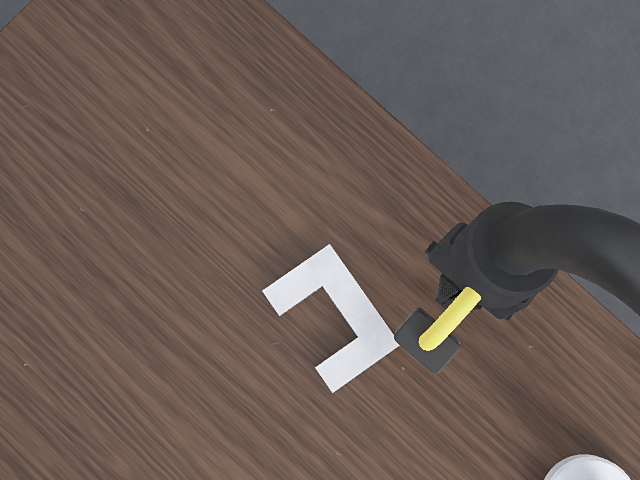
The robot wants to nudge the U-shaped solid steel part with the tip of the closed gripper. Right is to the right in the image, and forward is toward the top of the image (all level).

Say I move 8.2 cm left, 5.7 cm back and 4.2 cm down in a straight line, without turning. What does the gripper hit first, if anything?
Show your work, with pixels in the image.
Path of the gripper's tip: (446, 297) to (354, 360)
Height above the table: 6.9 cm to 2.7 cm
Nothing is in the way.
Answer: Nothing
